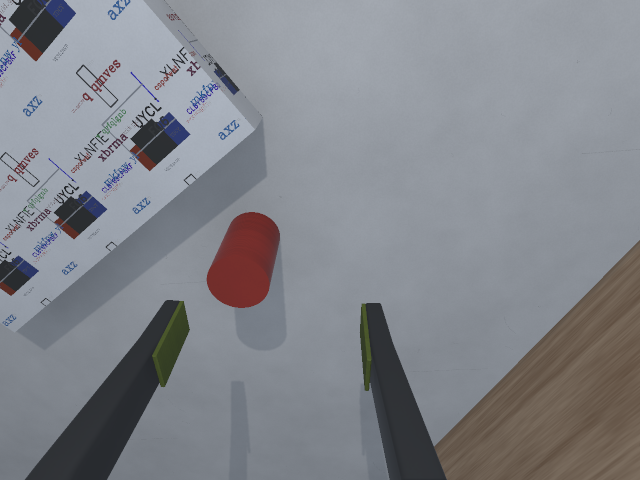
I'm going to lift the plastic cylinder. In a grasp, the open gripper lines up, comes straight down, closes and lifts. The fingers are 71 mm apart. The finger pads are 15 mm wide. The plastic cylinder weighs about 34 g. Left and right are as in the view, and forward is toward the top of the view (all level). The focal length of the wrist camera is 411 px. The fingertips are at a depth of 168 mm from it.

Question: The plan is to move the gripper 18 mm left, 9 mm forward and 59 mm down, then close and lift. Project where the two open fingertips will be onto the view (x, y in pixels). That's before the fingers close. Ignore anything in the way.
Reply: [184, 227] and [319, 228]

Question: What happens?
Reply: A finger catches its edge, and pushes it aside.
